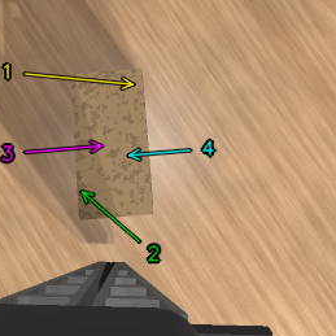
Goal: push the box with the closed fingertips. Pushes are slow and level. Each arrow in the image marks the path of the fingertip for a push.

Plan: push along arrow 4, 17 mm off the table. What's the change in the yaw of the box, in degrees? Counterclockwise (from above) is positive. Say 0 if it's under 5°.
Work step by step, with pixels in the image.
The push goes from (190, 150) to (129, 155).
In the image, it goes mostly left.
The center of mass is at (114, 143).
The push's line passes below the center of mass.
Pushing left, below the center of mass, turns it clockwise.
Answer: -16
